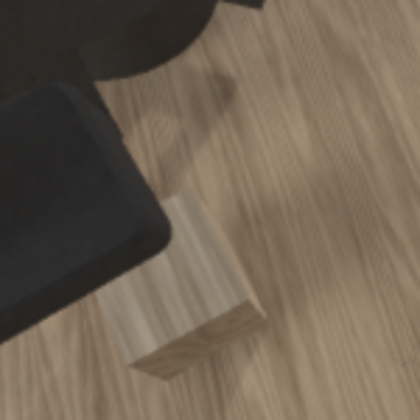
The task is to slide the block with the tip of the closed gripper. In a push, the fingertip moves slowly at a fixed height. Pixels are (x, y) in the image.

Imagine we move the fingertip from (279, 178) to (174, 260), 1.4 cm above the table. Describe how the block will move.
It slides, and turns counterclockwise by about 20° (seen from above).
